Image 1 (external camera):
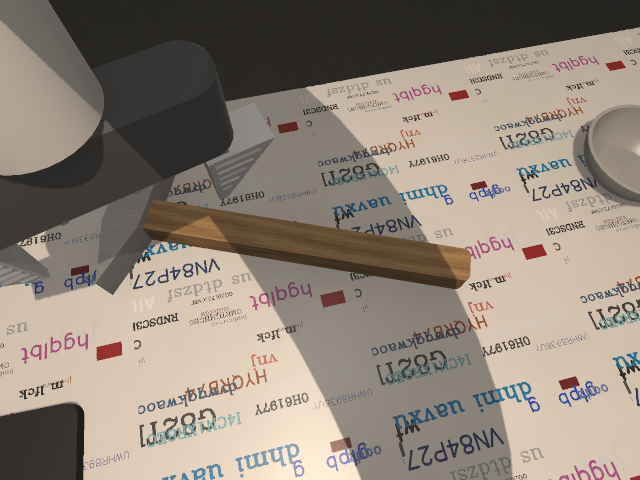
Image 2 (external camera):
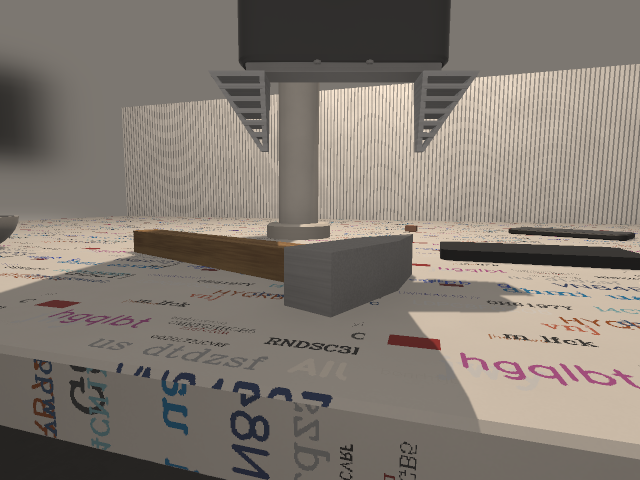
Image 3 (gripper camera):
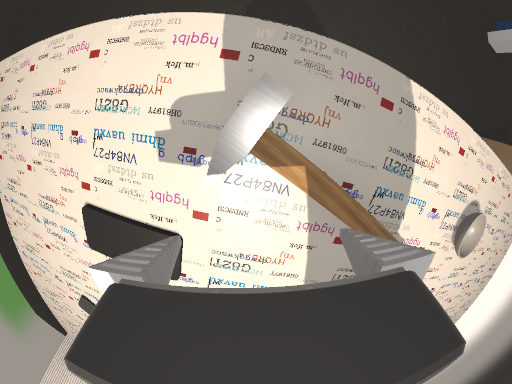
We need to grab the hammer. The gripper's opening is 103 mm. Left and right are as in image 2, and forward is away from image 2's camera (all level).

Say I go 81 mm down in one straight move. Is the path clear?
No.
